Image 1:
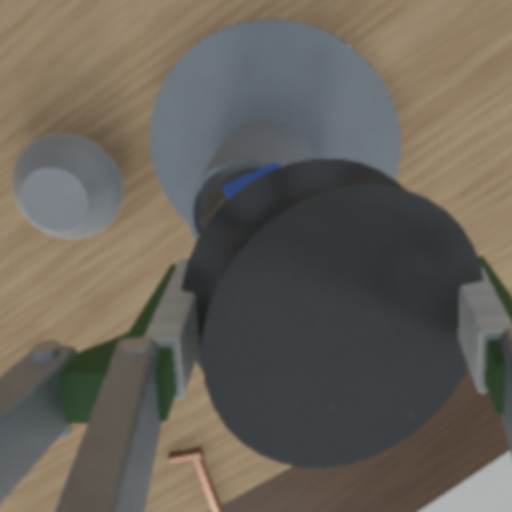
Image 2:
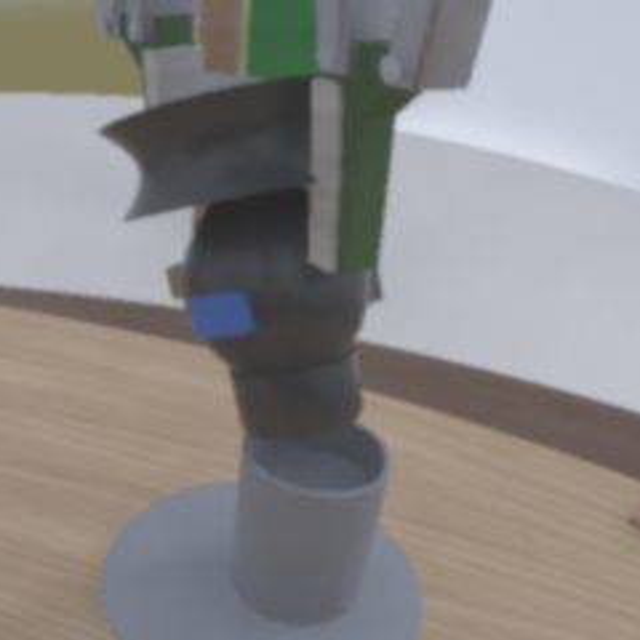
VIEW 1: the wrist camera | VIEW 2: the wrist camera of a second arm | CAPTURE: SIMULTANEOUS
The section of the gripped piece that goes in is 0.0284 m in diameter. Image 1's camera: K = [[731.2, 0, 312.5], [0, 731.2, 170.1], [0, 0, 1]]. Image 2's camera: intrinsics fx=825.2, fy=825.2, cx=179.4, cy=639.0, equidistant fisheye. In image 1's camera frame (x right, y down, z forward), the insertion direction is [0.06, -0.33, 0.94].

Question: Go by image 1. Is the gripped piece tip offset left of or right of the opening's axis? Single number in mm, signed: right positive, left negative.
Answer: 1
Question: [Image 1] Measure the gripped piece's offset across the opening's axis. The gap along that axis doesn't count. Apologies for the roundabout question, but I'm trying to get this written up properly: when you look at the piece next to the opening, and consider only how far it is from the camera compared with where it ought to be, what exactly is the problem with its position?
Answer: It's too close to the camera
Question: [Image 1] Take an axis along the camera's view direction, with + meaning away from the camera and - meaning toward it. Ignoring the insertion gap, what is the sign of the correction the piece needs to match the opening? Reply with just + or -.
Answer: +
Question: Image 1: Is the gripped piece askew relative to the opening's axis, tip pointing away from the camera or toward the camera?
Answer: Away
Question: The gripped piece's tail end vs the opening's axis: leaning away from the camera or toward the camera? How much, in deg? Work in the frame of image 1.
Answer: Toward, 12.1°
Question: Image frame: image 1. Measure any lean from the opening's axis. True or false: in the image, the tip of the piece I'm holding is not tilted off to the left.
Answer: False
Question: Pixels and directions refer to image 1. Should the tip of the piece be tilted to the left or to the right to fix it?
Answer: The tip should be tilted to the right.
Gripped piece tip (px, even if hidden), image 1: (250, 215)
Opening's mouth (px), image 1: (247, 217)
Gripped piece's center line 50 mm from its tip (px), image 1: (312, 285)
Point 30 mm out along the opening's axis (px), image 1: (231, 263)
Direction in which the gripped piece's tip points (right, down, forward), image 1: [-0.34, -0.25, 0.90]
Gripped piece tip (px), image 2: (302, 420)
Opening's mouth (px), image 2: (317, 449)
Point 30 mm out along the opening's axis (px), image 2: (335, 336)
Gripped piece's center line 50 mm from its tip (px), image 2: (257, 202)
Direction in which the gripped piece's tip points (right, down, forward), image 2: [0.23, 0.84, 0.49]
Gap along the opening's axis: 8 mm
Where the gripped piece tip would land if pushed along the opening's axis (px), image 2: (298, 449)
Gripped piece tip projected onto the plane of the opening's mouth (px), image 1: (254, 204)
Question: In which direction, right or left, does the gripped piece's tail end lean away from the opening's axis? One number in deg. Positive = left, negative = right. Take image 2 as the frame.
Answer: 18.4
